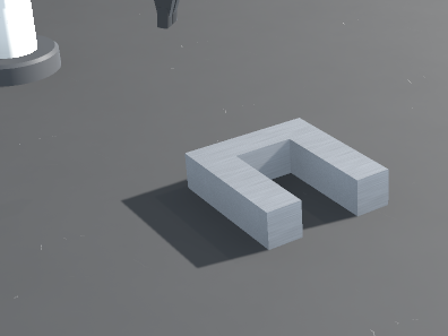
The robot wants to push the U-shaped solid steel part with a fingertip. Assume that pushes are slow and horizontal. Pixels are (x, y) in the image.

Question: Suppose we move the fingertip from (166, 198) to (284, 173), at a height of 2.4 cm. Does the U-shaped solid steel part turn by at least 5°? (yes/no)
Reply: yes
